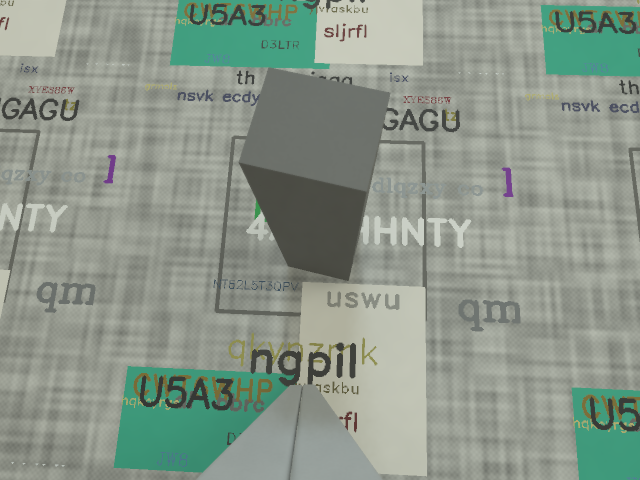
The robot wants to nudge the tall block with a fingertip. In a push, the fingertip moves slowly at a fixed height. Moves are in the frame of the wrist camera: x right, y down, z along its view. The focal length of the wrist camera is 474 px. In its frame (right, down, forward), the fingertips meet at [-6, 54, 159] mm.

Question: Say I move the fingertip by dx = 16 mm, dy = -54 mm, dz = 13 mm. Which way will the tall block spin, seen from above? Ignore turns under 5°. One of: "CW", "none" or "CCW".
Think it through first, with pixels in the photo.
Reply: The push goes from [303, 401] to [347, 241].
In the photo, it goes mostly up.
The center of mass is at [321, 209]. Projected to the push's height, it's at [324, 242].
The push's line passes right of the center of mass.
Pushing up, right of the center of mass, turns it counterclockwise.
Answer: CCW

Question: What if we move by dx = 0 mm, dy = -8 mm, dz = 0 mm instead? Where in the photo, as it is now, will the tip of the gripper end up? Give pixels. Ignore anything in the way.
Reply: [303, 377]
